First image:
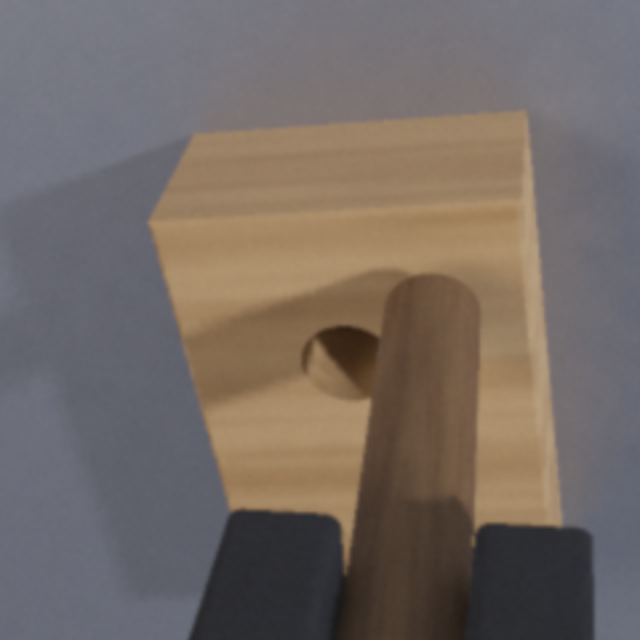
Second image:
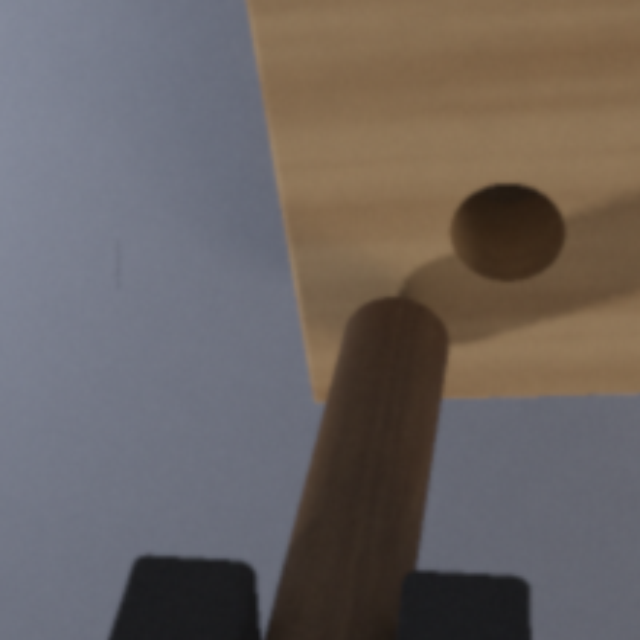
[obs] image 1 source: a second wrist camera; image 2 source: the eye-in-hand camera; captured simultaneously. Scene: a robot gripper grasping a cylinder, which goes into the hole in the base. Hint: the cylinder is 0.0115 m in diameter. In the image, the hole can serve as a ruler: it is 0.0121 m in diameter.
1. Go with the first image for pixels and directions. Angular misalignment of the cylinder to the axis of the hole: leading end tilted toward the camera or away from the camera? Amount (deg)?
0°

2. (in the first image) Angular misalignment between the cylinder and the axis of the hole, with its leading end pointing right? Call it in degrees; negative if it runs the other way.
-2

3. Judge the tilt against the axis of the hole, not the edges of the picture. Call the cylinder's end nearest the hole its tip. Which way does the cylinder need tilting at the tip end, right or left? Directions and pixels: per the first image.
Right

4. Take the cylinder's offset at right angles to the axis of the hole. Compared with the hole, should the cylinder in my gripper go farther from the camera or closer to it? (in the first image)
It should go farther from the camera.

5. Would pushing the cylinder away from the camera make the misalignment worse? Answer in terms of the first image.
No
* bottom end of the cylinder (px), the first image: (432,313)
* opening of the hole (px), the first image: (348,364)
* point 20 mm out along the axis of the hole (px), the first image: (323,470)
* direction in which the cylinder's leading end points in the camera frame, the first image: [0.05, -0.56, 0.82]
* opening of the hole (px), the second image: (507,233)
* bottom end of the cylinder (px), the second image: (396,341)
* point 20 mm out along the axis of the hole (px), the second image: (504,342)
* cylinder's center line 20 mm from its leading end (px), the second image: (372,460)
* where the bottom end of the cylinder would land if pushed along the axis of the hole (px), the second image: (399,318)
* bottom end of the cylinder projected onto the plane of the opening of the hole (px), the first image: (435,292)
